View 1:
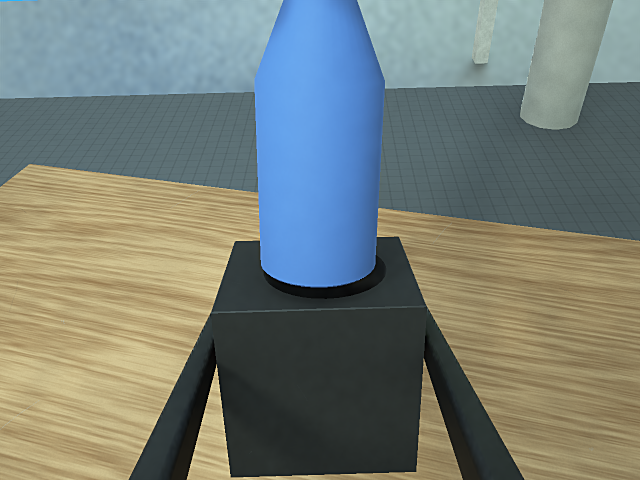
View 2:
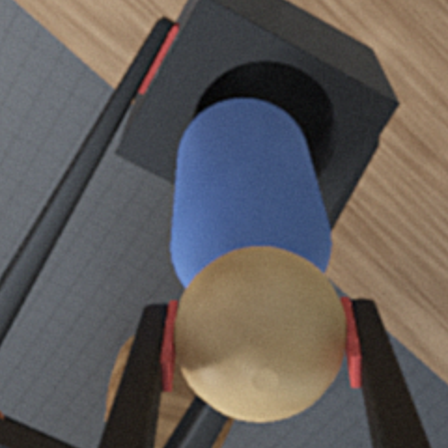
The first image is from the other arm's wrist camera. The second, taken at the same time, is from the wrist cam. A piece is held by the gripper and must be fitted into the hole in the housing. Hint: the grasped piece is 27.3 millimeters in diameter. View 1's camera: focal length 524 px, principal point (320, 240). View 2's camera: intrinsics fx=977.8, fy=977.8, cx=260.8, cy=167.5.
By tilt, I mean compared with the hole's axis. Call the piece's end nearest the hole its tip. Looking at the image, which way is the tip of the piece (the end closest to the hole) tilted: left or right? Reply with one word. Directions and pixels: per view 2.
left
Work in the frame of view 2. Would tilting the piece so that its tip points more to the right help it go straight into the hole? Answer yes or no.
yes
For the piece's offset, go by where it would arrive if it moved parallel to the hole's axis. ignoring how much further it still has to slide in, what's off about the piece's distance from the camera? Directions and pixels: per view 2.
it's too far
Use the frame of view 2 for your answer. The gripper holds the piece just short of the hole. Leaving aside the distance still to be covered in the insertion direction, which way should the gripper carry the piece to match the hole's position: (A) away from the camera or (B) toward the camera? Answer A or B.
B
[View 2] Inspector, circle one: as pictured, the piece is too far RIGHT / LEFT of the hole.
Left
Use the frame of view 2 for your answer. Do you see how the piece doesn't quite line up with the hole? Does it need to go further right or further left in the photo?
It needs to go further right.
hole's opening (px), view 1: (324, 268)
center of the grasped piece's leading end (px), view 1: (318, 262)
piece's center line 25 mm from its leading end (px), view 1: (318, 159)
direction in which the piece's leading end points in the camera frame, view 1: [-0.01, 0.93, 0.38]
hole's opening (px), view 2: (264, 132)
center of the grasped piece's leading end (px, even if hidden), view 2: (243, 160)
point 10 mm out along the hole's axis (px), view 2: (265, 148)
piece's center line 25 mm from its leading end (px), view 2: (247, 207)
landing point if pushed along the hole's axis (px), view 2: (243, 152)
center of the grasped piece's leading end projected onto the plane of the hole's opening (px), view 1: (318, 279)
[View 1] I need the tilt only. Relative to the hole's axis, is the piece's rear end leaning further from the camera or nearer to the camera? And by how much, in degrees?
1° further
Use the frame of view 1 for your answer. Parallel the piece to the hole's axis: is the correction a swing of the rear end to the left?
yes
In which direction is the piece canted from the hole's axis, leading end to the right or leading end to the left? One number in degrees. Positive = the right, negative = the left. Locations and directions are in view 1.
-2
